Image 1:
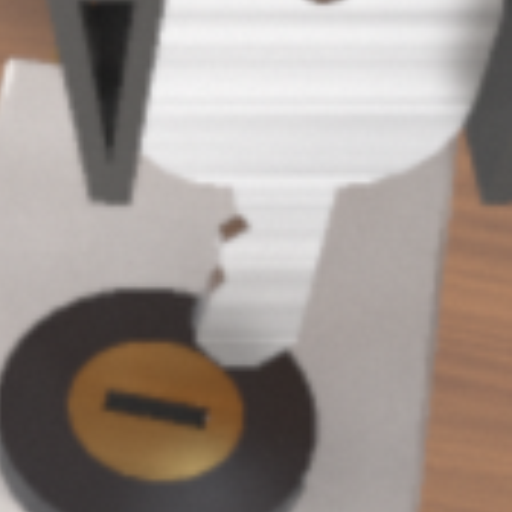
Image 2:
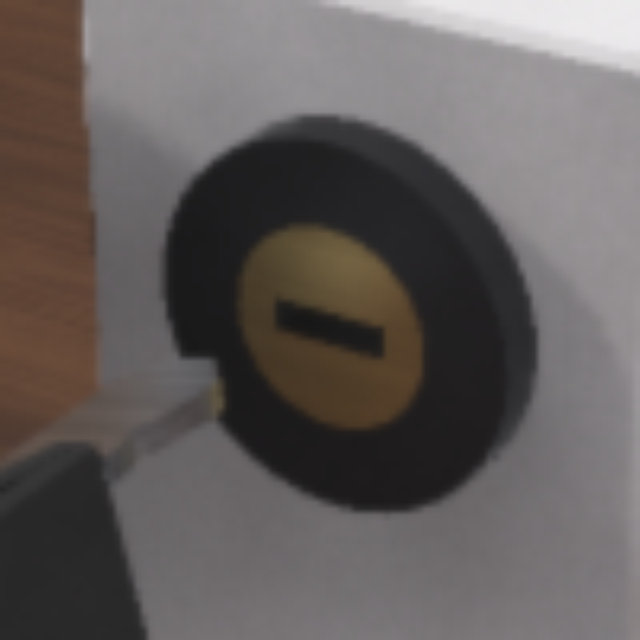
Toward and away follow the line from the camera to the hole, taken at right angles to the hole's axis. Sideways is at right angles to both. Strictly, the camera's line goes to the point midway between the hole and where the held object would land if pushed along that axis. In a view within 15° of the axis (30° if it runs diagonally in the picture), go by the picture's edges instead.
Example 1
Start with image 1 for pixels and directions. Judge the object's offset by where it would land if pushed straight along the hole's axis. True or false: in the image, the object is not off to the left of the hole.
True
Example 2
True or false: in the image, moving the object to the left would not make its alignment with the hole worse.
True
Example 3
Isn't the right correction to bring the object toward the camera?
Yes
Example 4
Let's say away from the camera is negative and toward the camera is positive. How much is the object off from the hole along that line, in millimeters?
-2 mm
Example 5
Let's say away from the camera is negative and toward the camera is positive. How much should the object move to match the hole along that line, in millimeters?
+2 mm
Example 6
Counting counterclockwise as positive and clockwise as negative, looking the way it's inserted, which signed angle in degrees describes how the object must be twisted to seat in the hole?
-14°
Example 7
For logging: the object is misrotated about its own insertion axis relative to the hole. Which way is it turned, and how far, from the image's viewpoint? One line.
counterclockwise 14 degrees
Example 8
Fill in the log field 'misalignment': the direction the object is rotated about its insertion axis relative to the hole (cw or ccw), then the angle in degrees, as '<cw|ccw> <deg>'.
ccw 14
